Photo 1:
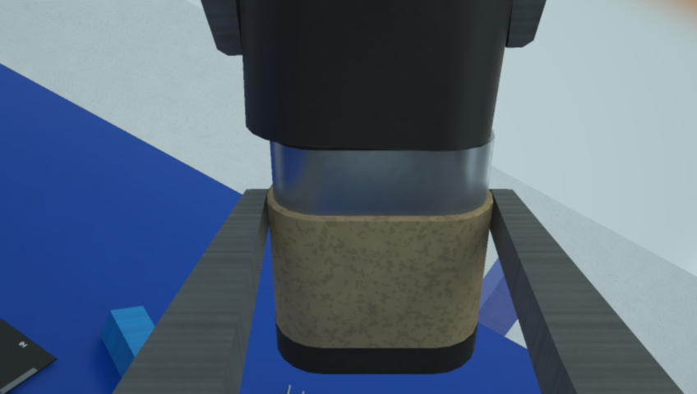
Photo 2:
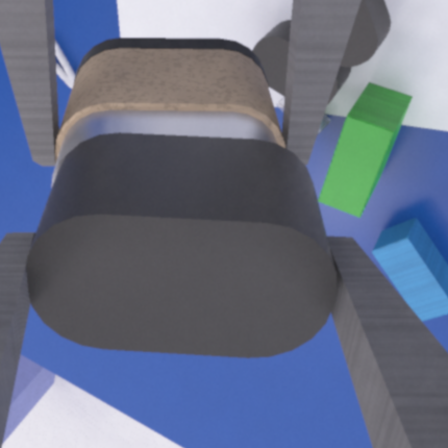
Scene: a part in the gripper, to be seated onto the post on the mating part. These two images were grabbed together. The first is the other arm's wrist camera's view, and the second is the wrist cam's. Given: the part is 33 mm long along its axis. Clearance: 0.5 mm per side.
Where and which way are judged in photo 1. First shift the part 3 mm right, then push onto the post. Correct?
No. Tilt the part's back end 2° left, pivoting on its leading end. Then make that move, and push it straight on.
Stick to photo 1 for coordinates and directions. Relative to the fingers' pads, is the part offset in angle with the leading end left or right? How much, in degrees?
left, 4°
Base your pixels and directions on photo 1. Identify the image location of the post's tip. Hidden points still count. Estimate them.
(380, 128)
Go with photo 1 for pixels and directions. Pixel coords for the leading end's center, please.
(367, 124)
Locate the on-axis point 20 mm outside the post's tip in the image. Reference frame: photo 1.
(383, 43)
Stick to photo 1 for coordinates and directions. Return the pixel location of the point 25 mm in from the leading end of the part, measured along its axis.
(373, 14)
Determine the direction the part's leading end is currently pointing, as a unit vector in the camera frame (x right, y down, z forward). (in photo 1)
[-0.04, 0.90, 0.44]
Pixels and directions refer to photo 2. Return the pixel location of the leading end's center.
(183, 199)
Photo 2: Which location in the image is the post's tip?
(169, 197)
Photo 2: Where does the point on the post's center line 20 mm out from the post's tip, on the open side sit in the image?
(168, 248)
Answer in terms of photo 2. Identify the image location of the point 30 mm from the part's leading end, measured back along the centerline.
(179, 282)
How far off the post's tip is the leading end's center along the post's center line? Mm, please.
1 mm
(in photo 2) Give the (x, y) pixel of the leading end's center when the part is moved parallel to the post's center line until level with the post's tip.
(183, 196)
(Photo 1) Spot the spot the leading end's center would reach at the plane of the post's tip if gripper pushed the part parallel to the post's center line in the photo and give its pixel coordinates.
(367, 129)
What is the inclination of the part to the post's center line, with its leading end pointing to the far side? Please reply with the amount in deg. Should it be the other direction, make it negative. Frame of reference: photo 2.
0
